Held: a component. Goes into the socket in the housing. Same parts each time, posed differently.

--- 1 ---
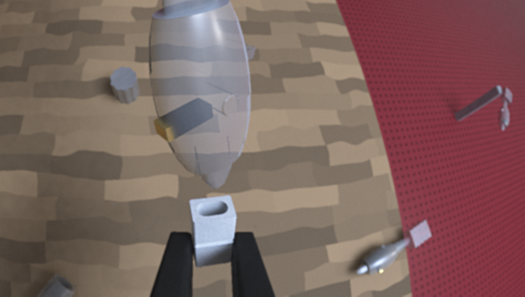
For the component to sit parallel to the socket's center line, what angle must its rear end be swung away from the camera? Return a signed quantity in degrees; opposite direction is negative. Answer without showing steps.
0
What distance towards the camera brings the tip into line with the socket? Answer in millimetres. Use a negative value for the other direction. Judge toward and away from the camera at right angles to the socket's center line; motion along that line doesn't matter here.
-0.9
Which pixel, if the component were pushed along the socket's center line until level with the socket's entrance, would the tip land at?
x=216, y=211
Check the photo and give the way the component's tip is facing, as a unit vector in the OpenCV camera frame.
[0.09, 0.86, 0.50]

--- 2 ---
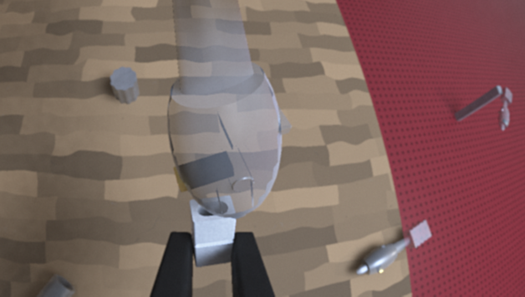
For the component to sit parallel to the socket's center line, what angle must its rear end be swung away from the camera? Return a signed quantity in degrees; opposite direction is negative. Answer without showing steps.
11
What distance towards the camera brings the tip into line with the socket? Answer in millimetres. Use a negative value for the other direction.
-3.4
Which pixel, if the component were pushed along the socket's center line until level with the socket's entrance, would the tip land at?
x=237, y=221
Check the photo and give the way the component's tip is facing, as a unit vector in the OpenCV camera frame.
[0.10, 0.75, 0.65]
